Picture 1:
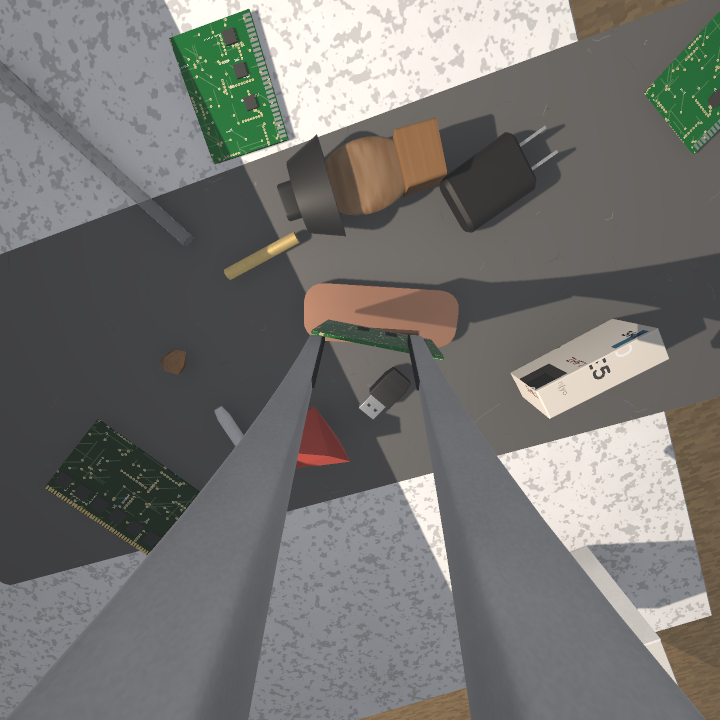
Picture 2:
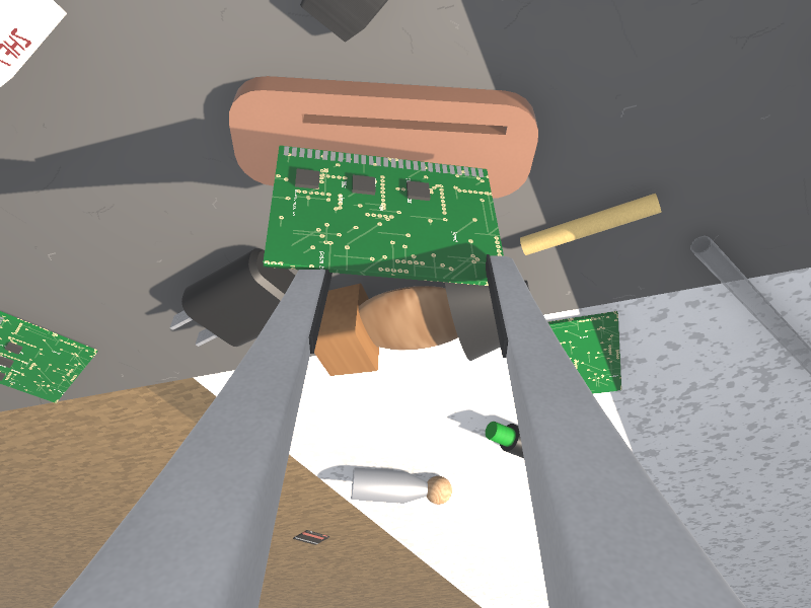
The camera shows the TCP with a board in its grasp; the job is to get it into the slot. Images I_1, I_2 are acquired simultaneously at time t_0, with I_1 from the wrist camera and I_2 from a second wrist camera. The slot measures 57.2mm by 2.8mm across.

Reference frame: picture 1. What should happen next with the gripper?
Tilt the board's rear end 4° right and 2° down in the image, pivoting on its leading end. Turn it 7° counterclockwise, as seen from its rear end. Move the board 4.9 mm left and 2.0 mm down in the image. Then push it straight in.

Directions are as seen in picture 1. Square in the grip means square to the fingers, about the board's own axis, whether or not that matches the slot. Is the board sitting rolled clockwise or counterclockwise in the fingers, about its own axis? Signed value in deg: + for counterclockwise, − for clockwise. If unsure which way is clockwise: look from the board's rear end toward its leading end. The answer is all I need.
-10

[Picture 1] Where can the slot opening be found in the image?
x=369, y=330

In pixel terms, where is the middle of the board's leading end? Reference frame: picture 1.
x=379, y=330

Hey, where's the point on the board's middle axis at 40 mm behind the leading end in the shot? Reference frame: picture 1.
x=377, y=344

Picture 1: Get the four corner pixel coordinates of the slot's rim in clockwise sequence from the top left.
x=320, y=324, x=419, y=330, x=419, y=335, x=320, y=329

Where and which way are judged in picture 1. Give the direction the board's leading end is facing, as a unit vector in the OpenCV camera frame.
[0.07, -0.23, 0.97]

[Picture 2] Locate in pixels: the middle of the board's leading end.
x=385, y=159

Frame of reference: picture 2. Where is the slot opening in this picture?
x=404, y=124

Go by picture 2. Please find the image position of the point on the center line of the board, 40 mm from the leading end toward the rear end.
x=389, y=271

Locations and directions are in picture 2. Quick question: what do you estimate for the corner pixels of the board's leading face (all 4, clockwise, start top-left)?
x=282, y=145, x=484, y=168, x=482, y=172, x=282, y=150

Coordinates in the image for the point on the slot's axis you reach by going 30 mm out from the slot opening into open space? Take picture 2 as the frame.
x=401, y=193

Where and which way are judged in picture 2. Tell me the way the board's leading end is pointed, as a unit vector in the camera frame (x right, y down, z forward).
[-0.04, -0.78, 0.63]

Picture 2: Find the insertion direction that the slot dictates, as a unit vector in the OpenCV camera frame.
[0.03, -0.75, 0.66]

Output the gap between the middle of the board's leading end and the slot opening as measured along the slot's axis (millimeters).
13.4 mm

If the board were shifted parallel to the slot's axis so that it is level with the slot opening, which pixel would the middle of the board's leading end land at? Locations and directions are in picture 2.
x=387, y=130

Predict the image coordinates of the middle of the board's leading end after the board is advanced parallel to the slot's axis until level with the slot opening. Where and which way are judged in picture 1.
x=378, y=326

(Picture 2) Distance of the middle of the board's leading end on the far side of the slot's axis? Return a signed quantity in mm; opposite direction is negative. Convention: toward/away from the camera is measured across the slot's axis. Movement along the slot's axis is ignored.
2.3

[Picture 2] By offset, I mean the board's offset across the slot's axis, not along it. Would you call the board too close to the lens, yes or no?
No
